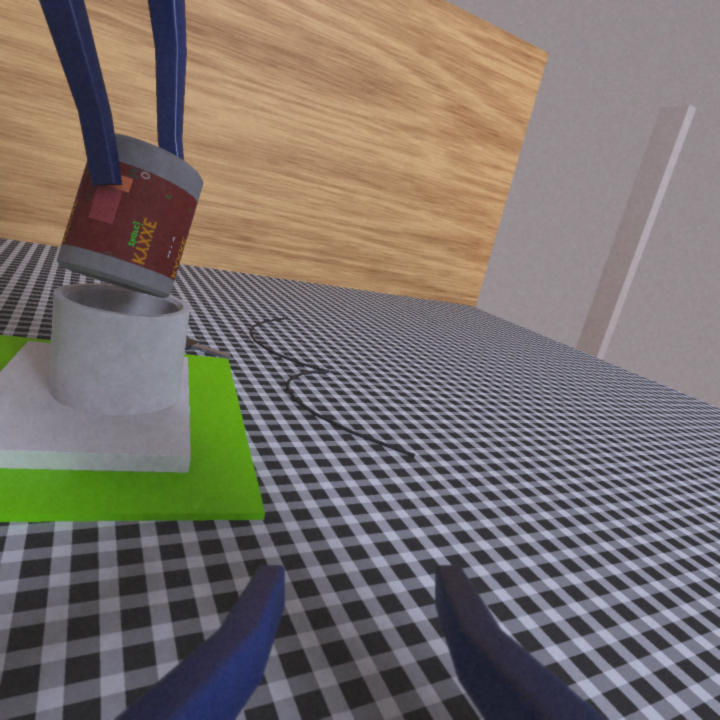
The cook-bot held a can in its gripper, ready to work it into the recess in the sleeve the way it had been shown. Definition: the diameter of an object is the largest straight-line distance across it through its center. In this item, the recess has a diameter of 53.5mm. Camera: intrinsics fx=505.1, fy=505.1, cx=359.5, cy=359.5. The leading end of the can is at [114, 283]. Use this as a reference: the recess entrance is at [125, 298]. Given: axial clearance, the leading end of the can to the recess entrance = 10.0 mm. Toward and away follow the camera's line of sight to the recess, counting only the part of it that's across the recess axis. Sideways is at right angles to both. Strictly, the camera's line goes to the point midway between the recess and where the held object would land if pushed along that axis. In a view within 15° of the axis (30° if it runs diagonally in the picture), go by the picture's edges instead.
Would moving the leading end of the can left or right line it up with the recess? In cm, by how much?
Right, 0.6 cm

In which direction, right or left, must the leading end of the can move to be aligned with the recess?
Right

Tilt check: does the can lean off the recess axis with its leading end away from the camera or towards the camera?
Towards

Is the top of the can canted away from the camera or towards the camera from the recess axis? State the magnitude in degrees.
Away, 15 deg

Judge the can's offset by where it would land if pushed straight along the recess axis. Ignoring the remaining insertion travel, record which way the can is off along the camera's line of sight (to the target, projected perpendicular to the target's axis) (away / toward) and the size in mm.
Toward, 11 mm
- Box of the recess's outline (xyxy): [66, 285, 178, 313]
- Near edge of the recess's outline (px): [125, 312]
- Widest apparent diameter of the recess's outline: 113 px
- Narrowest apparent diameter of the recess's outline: 24 px
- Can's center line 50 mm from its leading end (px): [143, 187]
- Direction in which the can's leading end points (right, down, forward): [-0.27, 0.96, -0.04]
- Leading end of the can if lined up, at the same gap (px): [127, 280]
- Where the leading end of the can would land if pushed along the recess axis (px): [112, 302]
